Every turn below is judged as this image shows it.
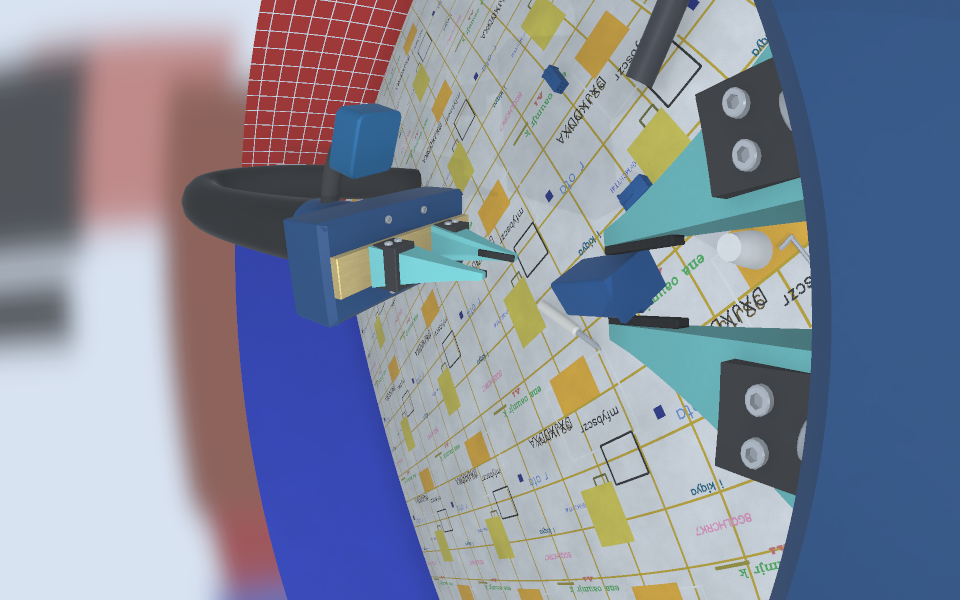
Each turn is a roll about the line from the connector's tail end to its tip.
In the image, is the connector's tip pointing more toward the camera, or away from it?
away

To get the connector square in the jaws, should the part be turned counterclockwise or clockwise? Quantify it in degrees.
clockwise, 31.1°

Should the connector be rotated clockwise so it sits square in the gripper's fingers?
yes
